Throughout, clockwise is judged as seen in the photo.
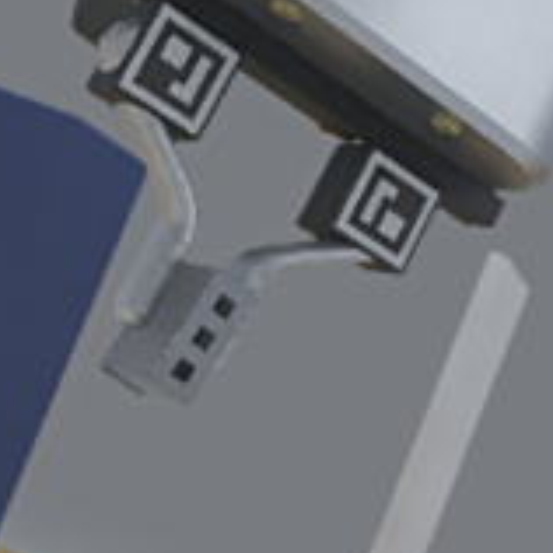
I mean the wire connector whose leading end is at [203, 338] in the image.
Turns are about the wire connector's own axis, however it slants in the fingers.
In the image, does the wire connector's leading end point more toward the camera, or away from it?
toward
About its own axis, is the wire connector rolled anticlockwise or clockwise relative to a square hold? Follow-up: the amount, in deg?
5° clockwise
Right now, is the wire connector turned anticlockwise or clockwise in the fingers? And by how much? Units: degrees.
5° clockwise
